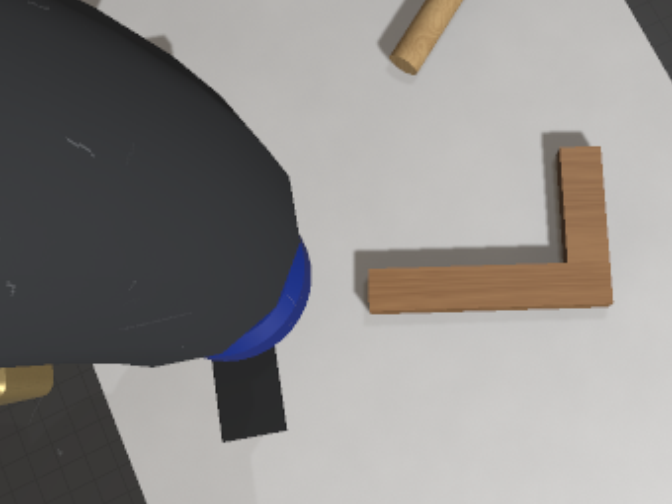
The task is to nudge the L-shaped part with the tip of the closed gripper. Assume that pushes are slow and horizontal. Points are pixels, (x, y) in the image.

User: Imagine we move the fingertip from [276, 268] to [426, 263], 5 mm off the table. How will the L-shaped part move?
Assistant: It slides along with almost no turn.
